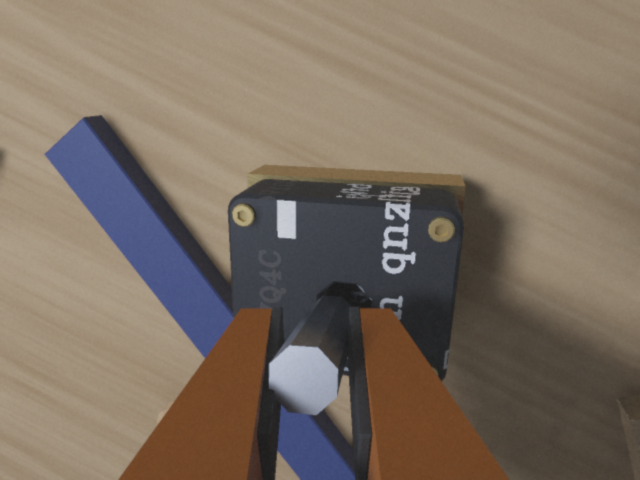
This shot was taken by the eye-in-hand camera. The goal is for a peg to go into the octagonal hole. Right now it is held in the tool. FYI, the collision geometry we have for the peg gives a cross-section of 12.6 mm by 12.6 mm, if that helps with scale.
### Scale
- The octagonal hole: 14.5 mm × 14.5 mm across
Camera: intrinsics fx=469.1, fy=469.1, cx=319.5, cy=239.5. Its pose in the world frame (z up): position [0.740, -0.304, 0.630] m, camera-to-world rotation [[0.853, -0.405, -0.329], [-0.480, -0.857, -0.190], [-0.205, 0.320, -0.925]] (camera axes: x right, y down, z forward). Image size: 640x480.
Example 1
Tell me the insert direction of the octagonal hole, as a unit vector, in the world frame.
[0.00, 0.00, -1.00]

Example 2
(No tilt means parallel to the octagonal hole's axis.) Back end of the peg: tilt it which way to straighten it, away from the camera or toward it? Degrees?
Away from the camera, 14°

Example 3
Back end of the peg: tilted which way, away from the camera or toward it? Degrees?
Toward the camera, 14°

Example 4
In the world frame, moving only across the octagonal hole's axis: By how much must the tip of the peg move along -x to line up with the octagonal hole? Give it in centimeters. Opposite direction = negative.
-0.40

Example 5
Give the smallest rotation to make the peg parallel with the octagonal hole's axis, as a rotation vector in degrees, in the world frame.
[11, -10, 0]

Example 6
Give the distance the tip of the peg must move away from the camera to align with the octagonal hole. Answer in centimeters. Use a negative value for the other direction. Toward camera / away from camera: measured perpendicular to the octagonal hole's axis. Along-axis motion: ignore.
-0.34

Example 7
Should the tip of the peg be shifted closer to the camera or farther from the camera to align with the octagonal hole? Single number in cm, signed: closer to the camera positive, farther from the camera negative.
0.34

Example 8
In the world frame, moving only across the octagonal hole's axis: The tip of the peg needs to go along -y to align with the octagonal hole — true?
No

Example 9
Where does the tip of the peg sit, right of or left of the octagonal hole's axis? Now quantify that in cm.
Left, 0.23 cm

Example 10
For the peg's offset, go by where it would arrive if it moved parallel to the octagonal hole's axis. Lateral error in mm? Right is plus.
-2.3 mm

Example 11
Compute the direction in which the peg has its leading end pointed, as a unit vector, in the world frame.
[-0.17, -0.18, -0.97]
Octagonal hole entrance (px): [344, 308]
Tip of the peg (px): [331, 318]
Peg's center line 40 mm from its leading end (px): [307, 370]
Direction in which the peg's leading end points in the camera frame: [0.14, -0.08, 0.99]
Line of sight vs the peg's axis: 16 degrees
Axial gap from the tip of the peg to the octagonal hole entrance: 0.18 cm
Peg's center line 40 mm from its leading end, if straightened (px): [295, 414]
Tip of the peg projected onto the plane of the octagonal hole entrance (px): [333, 315]
